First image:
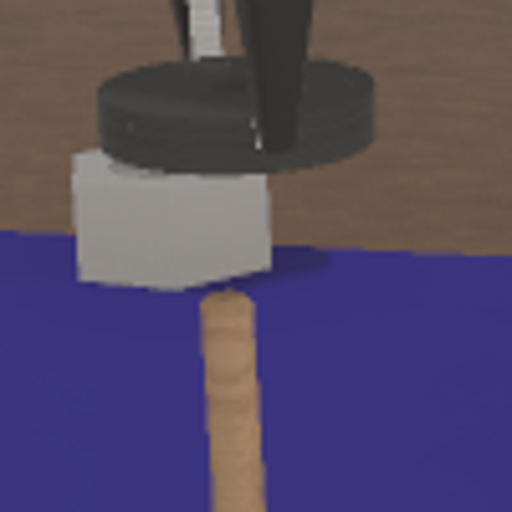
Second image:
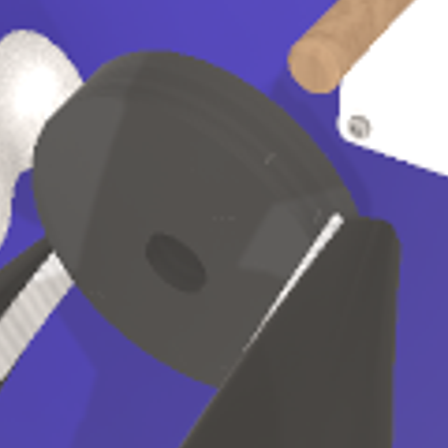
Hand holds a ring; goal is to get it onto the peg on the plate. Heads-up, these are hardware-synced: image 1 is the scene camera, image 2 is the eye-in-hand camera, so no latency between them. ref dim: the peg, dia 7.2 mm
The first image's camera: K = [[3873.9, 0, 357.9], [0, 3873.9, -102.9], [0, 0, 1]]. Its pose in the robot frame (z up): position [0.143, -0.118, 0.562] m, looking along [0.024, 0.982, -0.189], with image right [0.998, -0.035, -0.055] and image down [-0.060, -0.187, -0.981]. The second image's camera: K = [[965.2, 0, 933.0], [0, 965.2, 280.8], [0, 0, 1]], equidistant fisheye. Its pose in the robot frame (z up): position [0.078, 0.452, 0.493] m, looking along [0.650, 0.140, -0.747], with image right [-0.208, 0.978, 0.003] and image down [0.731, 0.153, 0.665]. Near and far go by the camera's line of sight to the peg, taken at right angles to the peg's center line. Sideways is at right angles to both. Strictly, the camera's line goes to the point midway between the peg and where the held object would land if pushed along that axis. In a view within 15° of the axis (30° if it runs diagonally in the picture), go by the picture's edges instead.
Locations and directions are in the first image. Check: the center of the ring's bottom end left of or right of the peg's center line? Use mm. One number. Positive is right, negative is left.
+3
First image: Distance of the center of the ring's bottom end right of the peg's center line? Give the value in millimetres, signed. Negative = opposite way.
+3
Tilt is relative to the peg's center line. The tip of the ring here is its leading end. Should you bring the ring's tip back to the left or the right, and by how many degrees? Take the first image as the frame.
The right, 1.7°
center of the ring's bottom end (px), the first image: (237, 141)
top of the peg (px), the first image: (225, 295)
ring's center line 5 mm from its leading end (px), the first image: (236, 105)
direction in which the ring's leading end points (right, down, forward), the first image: [0.03, 0.98, 0.18]
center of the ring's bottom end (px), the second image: (212, 211)
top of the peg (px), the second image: (308, 72)
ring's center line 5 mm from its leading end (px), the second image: (188, 245)
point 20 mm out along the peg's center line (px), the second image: (217, 177)
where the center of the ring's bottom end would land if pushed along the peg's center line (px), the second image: (310, 94)
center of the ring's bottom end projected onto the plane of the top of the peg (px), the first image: (247, 295)
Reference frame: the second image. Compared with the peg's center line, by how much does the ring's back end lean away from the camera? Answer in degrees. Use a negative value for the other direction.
+1.0
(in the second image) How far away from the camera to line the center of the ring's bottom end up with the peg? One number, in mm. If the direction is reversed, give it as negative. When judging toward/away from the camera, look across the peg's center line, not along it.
-2
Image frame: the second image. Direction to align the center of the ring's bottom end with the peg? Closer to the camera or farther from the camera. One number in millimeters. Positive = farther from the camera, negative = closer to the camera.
-2
